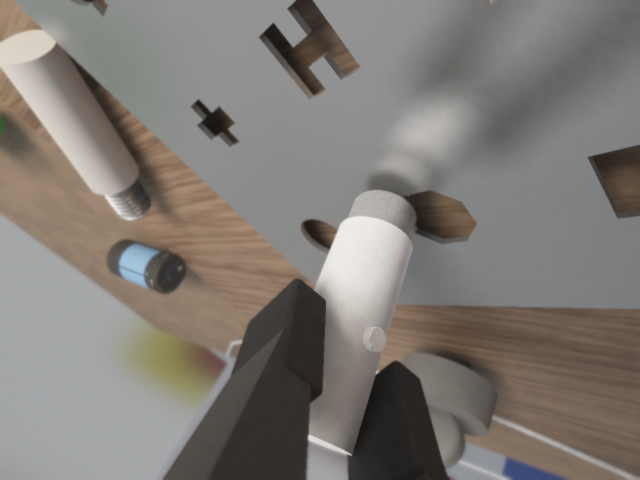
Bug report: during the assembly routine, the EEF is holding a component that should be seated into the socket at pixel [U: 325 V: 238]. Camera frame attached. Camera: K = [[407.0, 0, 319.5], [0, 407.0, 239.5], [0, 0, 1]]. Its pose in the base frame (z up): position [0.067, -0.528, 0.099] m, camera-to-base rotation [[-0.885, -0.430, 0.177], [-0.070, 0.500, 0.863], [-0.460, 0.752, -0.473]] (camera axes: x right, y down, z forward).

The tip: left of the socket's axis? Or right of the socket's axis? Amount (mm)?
10.6 mm right
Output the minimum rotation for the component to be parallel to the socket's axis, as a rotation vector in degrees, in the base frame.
[2, 7, 0]
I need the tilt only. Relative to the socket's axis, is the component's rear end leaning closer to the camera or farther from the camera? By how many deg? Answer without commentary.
1° farther
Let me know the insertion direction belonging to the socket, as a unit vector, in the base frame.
[0.00, 0.00, -1.00]
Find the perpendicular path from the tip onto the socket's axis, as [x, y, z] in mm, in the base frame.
[15.2, 30.7, 0.0]
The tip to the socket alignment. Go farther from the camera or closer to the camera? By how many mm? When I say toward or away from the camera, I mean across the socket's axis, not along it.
32.5 mm farther
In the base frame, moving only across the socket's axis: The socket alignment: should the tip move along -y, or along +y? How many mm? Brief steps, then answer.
Move right ≈ -10.6 mm, along [-0.99, 0.14, 0.00]
Move farther from the camera ≈ 32.5 mm, along [0.14, 0.99, 0.00]
y: -10.6 × 0.14 + 32.5 × 0.99 = 30.7 mm
=> 30.7 mm +y
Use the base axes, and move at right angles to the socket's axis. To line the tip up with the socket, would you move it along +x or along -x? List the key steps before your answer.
Move right ≈ -10.6 mm, along [-0.99, 0.14, 0.00]
Move farther from the camera ≈ 32.5 mm, along [0.14, 0.99, 0.00]
x: -10.6 × -0.99 + 32.5 × 0.14 = 15.0 mm
=> +x
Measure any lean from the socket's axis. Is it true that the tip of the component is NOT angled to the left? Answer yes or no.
no
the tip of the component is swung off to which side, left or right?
left
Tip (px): (385, 210)
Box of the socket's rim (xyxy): [300, 219, 350, 256]
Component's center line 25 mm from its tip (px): (354, 298)
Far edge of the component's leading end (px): (375, 224)
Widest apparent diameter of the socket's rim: 56 px
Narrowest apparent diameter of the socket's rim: 27 px
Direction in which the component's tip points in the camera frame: [0.35, -0.81, 0.46]
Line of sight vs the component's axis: 55°
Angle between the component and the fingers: 41°
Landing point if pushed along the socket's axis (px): (389, 203)
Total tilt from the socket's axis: 7°
